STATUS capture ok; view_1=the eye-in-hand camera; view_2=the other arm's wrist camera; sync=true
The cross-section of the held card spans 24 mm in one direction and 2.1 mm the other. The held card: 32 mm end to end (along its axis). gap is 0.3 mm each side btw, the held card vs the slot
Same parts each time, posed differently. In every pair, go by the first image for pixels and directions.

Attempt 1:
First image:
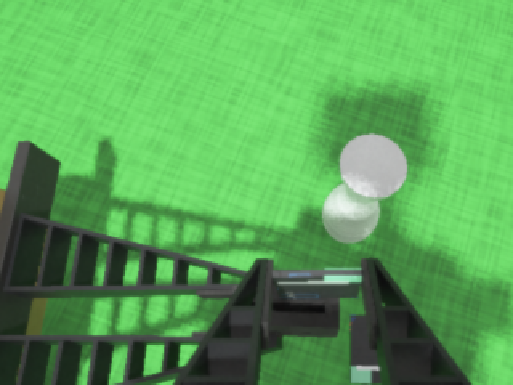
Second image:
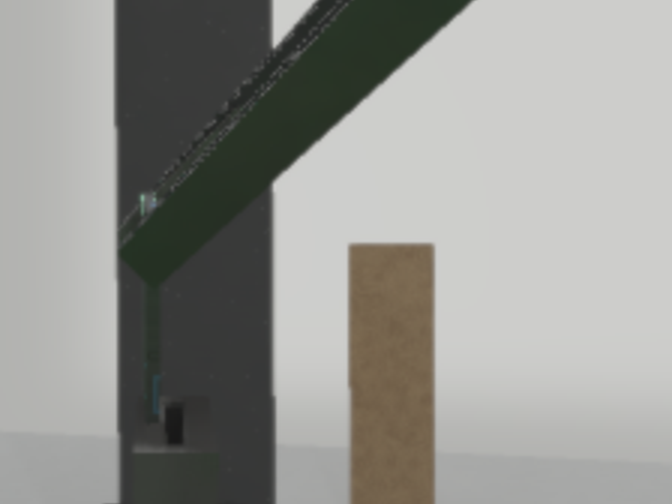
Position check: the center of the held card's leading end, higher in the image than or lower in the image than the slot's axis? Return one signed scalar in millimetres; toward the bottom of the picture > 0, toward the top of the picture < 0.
-3.2
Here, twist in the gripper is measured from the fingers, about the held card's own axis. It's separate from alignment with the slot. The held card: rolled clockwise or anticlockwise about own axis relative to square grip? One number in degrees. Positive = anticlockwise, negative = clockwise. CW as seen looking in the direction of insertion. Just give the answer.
0
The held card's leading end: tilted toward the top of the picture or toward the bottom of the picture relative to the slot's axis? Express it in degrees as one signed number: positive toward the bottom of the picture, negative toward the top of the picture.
0
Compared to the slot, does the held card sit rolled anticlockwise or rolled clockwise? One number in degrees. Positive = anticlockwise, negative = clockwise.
2
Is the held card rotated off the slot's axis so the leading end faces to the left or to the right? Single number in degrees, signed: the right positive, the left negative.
2
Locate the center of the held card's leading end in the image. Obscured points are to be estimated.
(318,295)

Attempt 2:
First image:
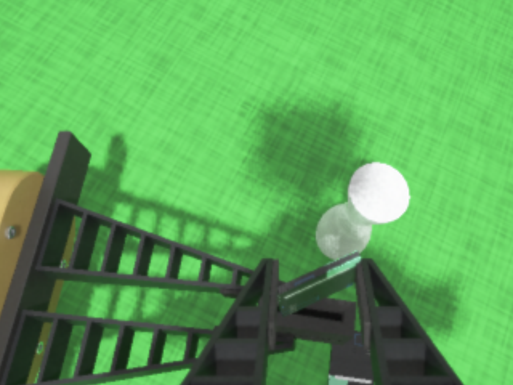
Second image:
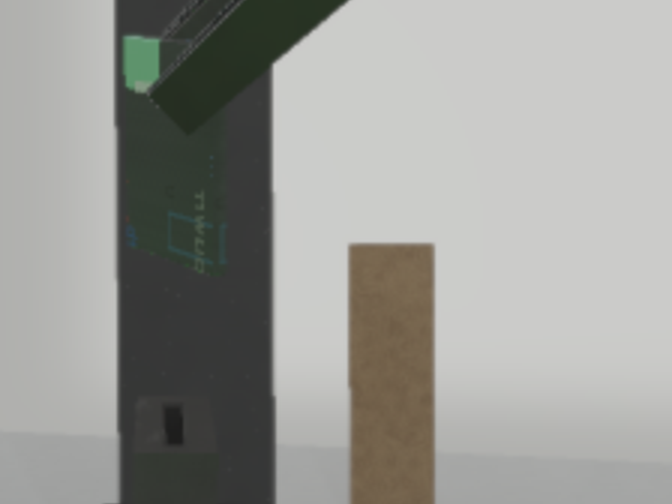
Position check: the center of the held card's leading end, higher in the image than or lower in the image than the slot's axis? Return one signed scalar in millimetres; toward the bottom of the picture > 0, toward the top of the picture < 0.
0.0
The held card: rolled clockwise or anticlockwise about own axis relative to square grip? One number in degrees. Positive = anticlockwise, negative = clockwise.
24
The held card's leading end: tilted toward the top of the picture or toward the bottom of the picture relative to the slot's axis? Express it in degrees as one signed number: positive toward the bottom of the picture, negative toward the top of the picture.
1
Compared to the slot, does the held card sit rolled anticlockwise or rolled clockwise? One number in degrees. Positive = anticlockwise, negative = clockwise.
31
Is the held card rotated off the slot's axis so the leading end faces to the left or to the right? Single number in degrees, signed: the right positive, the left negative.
7
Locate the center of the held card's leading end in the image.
(317,297)
